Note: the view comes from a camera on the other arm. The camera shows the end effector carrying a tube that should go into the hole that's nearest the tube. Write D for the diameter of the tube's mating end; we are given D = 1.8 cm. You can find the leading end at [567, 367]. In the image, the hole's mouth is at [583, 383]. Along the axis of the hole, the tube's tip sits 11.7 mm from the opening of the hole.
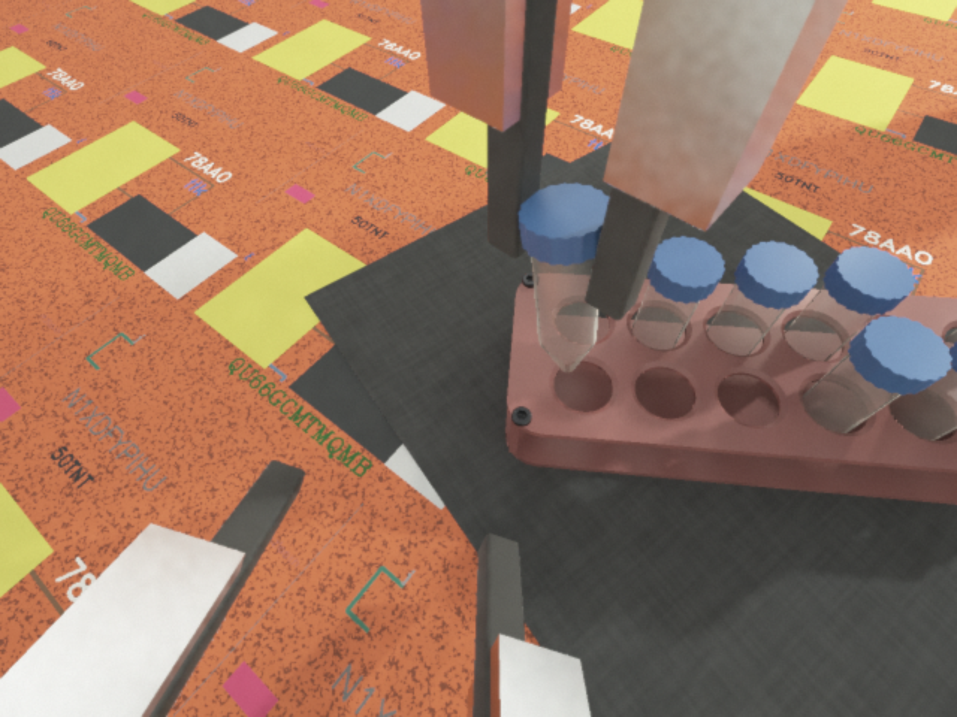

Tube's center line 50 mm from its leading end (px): [565, 250]
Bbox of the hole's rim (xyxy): [554, 358, 613, 410]
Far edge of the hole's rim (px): [590, 360]
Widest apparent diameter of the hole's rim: 60 px
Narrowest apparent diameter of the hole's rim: 50 px
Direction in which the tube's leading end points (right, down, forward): [0.15, 0.63, 0.77]
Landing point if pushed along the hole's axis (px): [563, 384]
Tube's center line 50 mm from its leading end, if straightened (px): [592, 264]
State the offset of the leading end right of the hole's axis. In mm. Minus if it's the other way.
-6.8
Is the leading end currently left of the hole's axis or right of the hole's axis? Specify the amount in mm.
Left, 6.8 mm
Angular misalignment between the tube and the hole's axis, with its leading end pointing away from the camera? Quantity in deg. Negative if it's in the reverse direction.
-4
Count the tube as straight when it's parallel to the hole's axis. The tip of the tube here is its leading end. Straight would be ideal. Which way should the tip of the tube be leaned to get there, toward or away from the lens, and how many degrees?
Away from the lens, 4°
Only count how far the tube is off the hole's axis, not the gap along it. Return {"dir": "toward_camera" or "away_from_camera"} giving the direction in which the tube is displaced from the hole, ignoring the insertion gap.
{"dir": "toward_camera"}
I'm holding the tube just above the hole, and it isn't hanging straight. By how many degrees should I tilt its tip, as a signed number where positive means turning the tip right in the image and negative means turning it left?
-9°
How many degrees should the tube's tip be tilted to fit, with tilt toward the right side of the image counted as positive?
-9°
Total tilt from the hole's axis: 10 degrees
